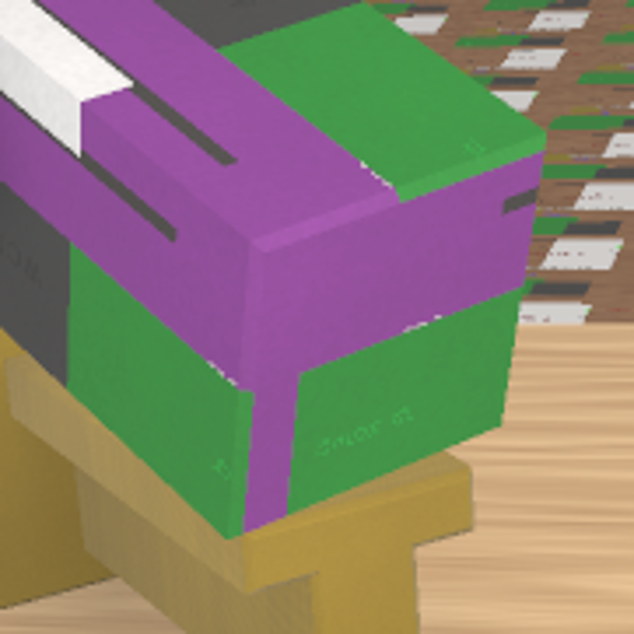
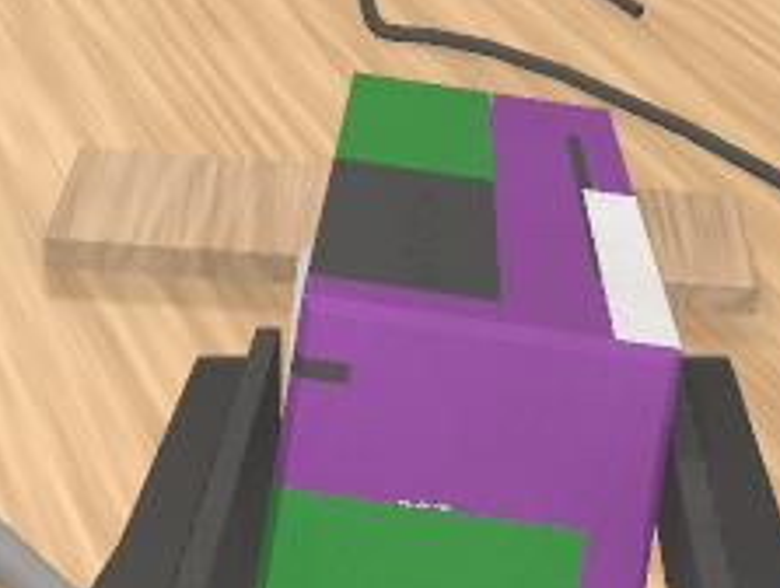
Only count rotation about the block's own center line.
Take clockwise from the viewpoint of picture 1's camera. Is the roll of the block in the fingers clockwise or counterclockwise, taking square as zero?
counterclockwise
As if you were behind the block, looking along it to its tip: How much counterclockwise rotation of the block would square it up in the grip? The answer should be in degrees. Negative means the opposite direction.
9
